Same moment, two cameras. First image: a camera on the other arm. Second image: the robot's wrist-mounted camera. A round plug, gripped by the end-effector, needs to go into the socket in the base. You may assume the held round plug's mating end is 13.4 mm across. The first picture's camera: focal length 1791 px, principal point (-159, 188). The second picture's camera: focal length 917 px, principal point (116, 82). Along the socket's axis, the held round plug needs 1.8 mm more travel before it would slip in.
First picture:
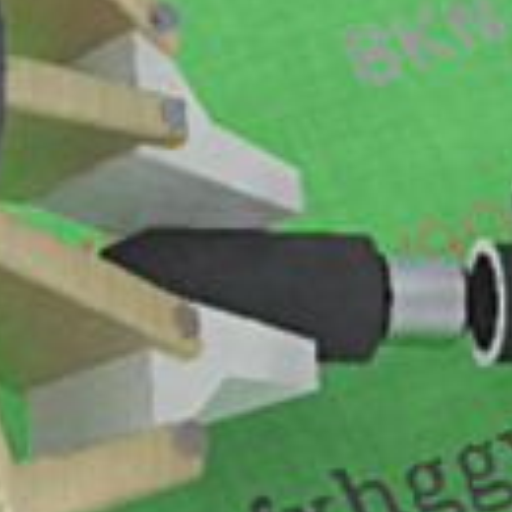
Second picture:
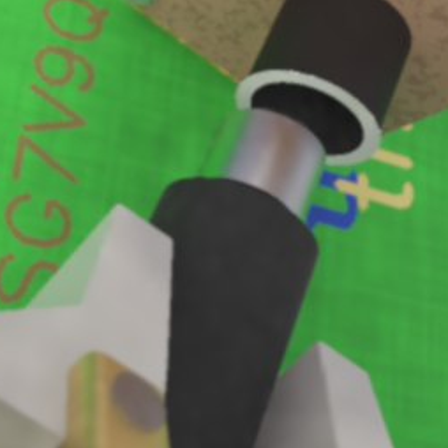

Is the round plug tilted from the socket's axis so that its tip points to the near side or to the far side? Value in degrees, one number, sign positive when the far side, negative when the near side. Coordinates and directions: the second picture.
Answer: 3
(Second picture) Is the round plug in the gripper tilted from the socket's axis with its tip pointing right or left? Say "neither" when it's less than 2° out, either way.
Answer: neither
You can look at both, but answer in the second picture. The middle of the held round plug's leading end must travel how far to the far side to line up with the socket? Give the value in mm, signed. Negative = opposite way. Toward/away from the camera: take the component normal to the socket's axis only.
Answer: -2.4
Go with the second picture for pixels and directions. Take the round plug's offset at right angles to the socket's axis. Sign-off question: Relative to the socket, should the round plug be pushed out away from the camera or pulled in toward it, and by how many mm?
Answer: In toward the camera, 2.4 mm
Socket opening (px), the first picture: (483, 302)
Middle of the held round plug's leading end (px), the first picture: (462, 301)
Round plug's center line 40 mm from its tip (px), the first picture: (180, 293)
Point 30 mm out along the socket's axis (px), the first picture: (266, 300)
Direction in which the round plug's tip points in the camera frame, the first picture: [1.00, 0.03, 0.01]
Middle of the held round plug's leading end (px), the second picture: (276, 132)
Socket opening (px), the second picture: (305, 119)
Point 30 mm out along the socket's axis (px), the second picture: (210, 345)
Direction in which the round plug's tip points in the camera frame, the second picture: [0.41, -0.74, 0.54]
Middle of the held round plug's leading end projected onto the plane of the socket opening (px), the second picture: (281, 120)
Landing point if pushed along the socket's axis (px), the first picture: (475, 301)
